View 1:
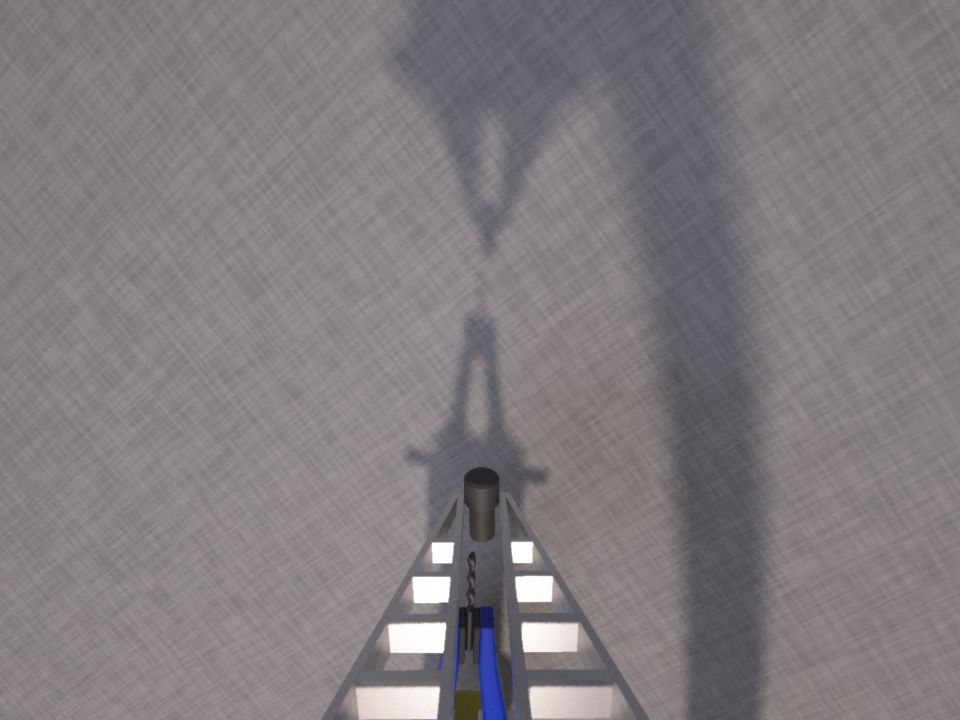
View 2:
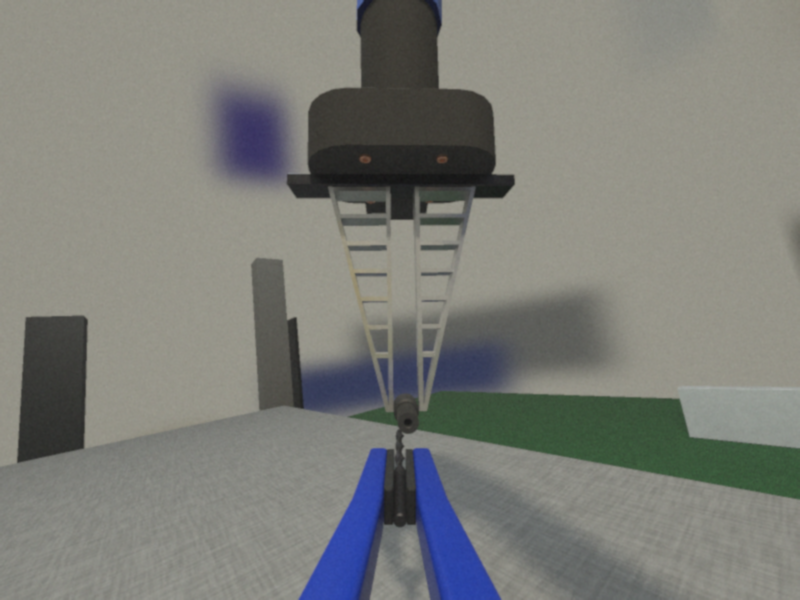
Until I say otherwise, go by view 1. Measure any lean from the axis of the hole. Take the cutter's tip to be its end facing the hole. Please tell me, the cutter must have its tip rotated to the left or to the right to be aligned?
To the left.
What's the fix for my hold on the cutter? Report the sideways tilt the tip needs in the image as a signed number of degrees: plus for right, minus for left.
-2°
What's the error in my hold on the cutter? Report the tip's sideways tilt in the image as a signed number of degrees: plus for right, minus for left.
2°
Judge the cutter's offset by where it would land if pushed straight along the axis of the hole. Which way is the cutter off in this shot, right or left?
It's off to the left.
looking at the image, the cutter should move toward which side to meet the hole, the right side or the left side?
the right side
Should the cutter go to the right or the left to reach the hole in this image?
The right
